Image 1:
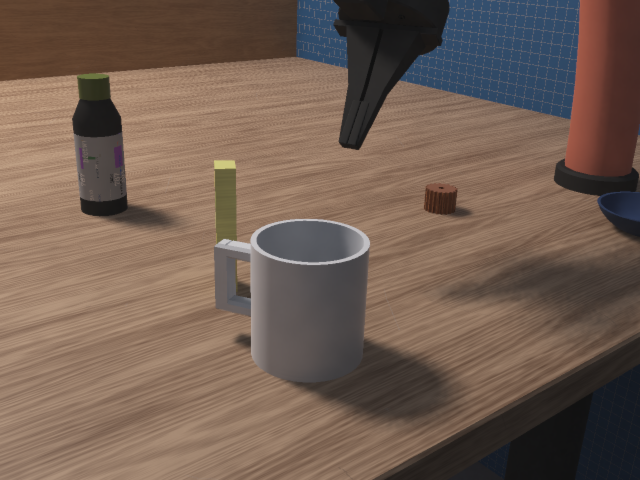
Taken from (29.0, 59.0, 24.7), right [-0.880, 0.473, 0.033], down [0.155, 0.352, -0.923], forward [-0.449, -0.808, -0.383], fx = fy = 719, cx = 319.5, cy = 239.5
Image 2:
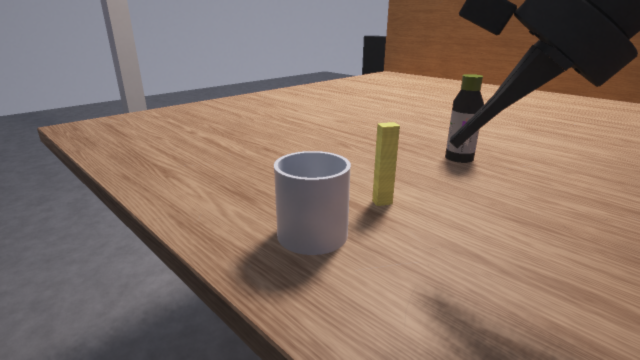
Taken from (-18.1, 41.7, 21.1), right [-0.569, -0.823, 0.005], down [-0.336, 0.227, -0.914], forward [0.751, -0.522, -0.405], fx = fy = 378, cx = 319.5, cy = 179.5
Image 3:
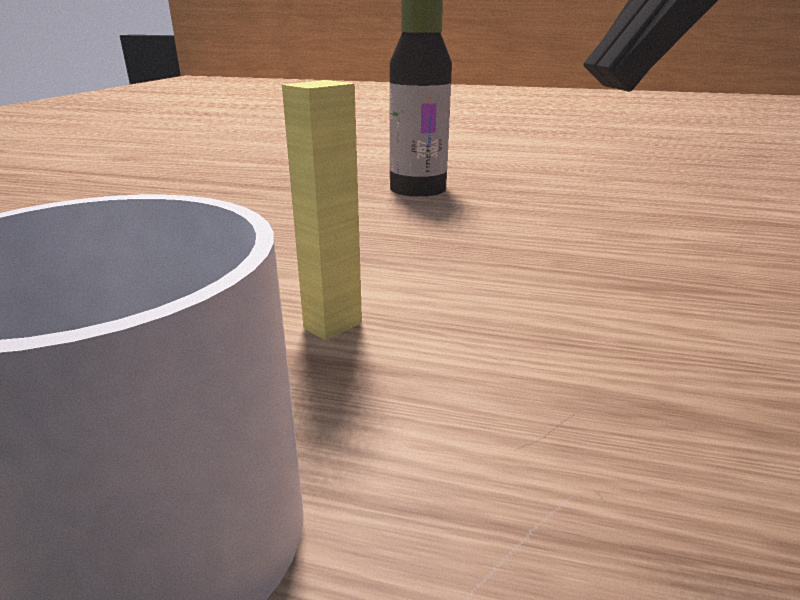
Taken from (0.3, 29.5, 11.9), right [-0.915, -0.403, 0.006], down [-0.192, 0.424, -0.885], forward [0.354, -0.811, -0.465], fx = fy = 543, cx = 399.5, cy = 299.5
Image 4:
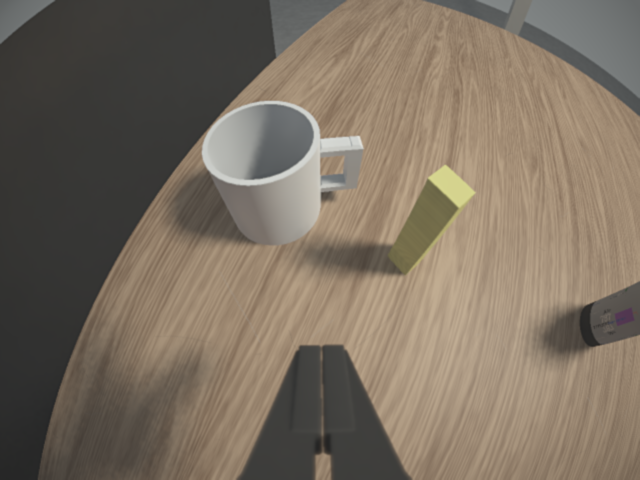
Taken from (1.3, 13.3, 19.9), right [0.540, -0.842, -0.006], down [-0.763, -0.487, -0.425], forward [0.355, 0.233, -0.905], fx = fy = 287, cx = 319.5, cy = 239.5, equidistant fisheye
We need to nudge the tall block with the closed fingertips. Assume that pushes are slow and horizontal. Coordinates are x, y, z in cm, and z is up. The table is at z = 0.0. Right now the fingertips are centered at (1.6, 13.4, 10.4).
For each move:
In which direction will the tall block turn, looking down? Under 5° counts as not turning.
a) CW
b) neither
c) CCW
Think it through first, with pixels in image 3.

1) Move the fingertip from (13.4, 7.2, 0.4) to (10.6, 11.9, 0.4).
Center of mass: (326, 217)
Path: (341, 264) to (344, 316)
Looking along the push, its line passes 0.5 cm left of the center of mass.
Pushing on the left turns it clockwise.
Answer: a
